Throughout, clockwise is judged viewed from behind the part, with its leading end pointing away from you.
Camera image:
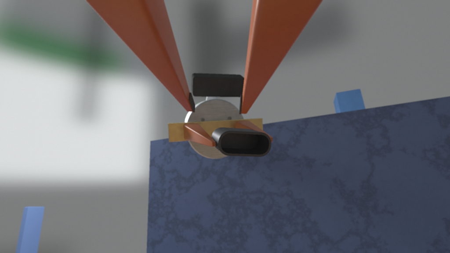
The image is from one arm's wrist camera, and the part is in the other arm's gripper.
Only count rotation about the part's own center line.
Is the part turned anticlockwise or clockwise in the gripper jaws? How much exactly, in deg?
7° anticlockwise

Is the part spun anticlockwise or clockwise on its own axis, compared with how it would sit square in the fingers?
anticlockwise
